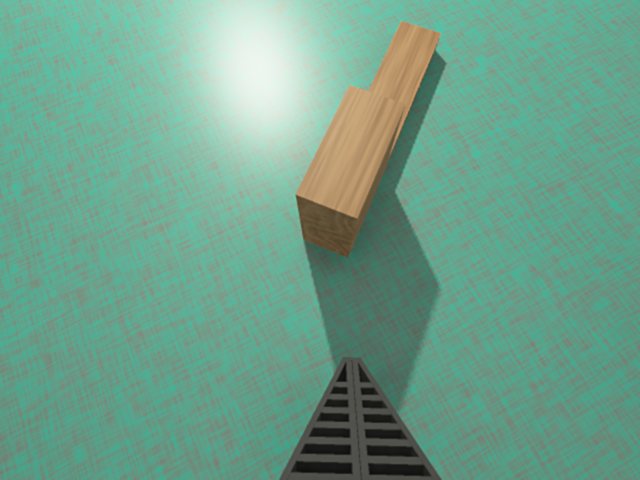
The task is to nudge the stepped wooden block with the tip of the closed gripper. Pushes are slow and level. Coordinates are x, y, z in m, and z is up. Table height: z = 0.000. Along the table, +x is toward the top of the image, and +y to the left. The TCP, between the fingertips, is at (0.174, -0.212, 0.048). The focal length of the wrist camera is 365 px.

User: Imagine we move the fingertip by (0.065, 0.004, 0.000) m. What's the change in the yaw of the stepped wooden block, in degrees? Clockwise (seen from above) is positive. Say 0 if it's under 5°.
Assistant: 0

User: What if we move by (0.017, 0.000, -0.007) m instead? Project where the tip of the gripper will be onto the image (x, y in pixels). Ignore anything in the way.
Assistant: (348, 321)

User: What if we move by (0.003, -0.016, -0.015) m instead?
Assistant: (386, 358)

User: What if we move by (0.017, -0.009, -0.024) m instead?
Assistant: (366, 326)

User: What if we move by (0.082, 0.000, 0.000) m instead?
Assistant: (345, 169)

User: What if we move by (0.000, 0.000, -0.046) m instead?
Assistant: (344, 366)

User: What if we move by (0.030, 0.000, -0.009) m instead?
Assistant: (347, 291)
